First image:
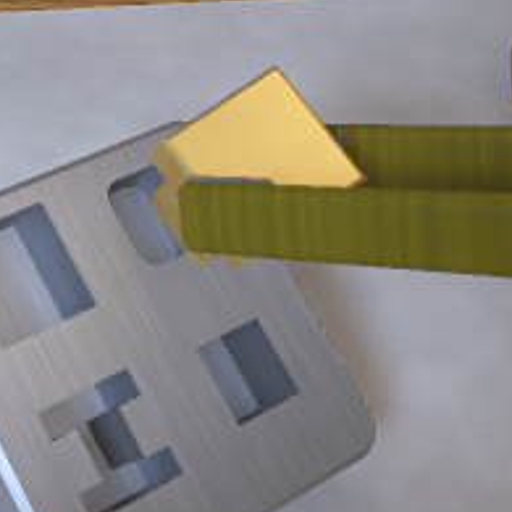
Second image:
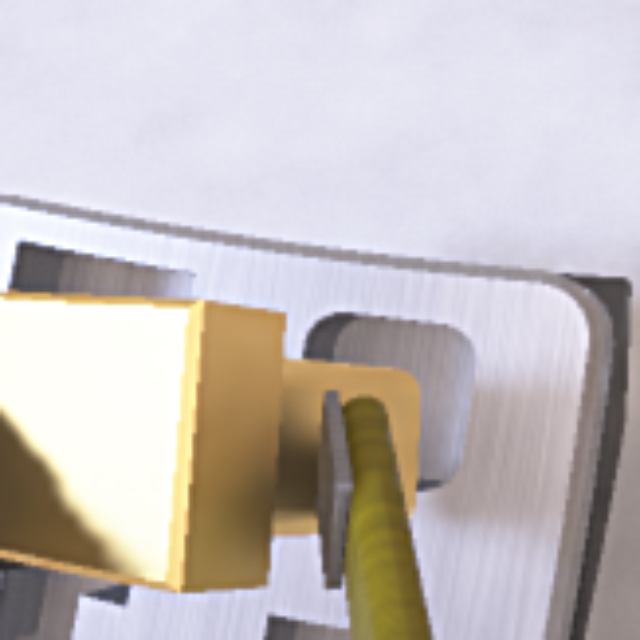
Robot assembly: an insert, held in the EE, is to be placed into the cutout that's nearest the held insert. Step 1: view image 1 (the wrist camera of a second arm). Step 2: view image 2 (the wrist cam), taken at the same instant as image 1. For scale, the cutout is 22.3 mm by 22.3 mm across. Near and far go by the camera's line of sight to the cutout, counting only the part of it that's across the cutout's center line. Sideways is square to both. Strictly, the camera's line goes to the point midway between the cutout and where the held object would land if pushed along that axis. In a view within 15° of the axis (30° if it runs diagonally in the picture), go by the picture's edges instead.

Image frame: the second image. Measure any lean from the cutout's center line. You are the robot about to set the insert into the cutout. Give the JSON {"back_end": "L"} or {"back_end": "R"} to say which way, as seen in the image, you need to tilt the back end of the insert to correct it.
{"back_end": "R"}
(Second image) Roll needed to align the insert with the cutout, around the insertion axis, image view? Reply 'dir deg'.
cw 7
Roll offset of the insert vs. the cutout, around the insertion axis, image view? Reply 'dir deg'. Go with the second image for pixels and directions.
ccw 7
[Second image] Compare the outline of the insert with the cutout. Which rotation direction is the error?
Counterclockwise
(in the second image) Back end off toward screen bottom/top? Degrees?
Toward screen top, 3°
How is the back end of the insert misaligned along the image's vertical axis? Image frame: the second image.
Tilted up
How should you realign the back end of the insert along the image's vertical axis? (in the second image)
Tilt it down
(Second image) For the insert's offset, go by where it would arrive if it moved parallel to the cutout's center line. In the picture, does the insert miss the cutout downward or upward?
It misses downward in the picture.
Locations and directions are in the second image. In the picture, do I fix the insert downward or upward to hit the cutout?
Fix it upward in the picture.
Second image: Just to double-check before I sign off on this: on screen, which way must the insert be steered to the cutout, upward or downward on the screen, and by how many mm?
Upward, 5 mm
